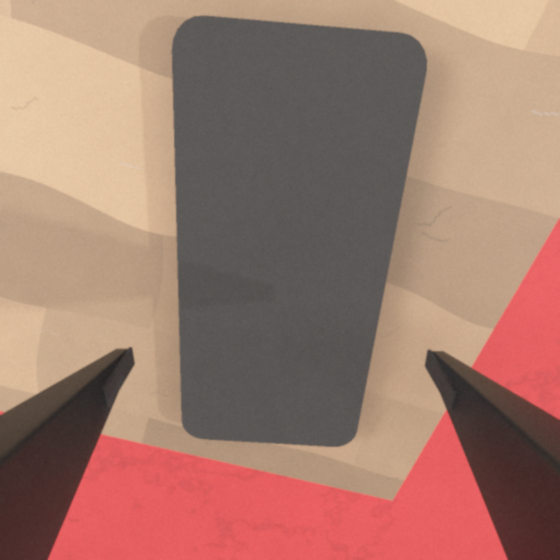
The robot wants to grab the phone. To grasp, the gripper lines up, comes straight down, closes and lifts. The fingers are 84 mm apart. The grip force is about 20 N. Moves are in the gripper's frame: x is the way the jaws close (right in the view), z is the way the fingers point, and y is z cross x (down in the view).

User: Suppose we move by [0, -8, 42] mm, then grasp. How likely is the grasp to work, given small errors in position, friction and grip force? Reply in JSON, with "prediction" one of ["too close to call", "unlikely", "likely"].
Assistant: {"prediction": "likely"}

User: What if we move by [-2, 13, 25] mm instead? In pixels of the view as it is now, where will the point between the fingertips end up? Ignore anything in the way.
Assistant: [274, 348]

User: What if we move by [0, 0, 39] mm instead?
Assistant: [280, 297]
